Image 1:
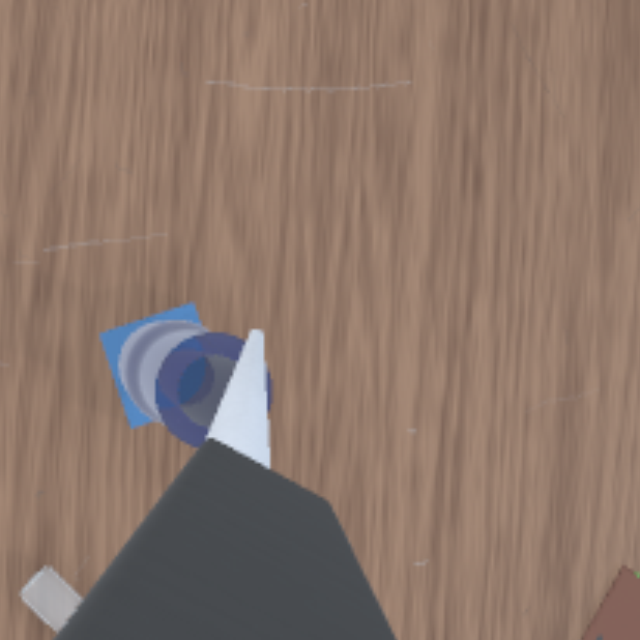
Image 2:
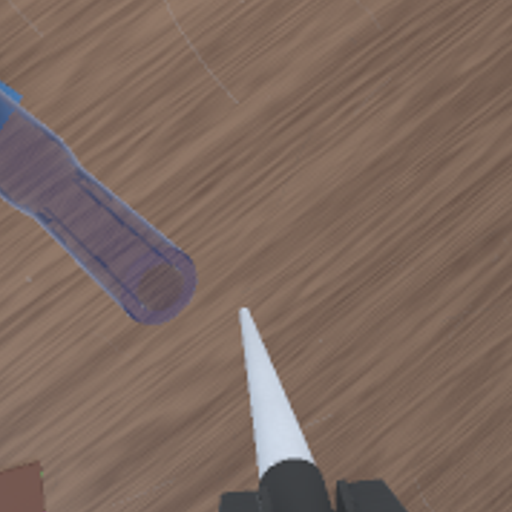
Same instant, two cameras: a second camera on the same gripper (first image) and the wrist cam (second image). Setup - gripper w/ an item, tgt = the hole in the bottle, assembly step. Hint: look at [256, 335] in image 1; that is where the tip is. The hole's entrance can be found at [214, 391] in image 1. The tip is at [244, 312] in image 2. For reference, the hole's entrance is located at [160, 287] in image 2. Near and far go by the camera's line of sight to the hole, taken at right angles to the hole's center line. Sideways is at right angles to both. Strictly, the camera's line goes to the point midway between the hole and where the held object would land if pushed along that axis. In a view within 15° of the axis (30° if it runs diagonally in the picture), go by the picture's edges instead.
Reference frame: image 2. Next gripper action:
Swing the item's rear end 17° up in the image and 14° away from the camera, pivoting on its tip. Shift the item 6 mm down in the image and 4 mm toward the camera. Then guide it straight in.
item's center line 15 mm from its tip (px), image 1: [247, 387]
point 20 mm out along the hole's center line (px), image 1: [233, 401]
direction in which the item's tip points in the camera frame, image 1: [0.00, -0.37, 0.93]
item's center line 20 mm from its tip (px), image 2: [262, 380]
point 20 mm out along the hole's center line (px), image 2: [217, 340]
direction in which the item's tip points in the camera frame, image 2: [0.01, -0.48, 0.88]
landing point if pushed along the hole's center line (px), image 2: [199, 273]
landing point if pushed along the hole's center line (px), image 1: [239, 334]

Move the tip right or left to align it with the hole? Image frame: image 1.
left

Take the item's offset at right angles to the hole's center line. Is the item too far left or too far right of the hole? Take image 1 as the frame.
right

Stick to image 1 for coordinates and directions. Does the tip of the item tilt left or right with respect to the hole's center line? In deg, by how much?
10° right

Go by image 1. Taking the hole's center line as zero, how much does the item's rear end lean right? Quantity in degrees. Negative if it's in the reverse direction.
-10
